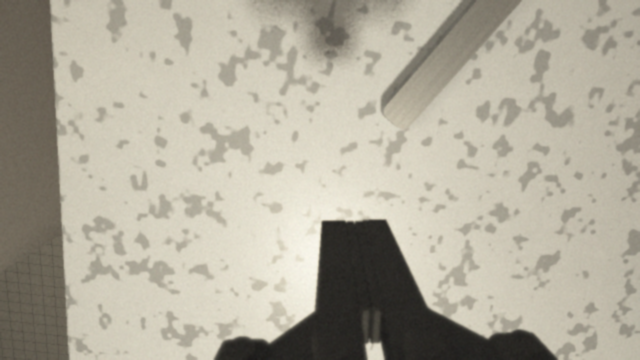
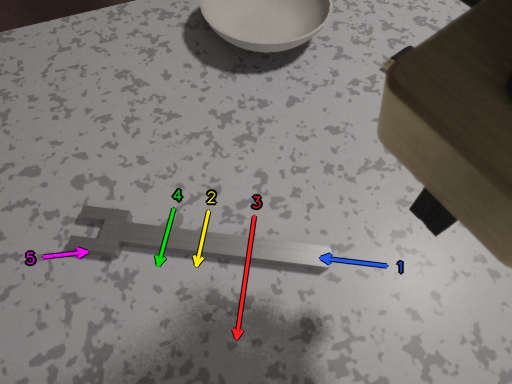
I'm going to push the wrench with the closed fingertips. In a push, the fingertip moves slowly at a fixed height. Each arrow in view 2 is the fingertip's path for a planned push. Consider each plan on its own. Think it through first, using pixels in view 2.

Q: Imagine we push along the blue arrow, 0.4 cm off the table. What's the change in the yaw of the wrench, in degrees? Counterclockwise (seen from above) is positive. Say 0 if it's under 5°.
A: Center of mass: [189, 242]
Path: [386, 265] to [321, 258]
The line of the push goes through the center of mass.
That leaves almost no lever to turn it.
Answer: 0

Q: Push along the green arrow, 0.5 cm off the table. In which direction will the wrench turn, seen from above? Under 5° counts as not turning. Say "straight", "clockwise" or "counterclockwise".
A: Center of mass: [189, 242]
Path: [173, 209] to [158, 264]
Looking along the push, its line passes 1.7 cm right of the center of mass.
Pushing on the right turns it counterclockwise.
Answer: counterclockwise
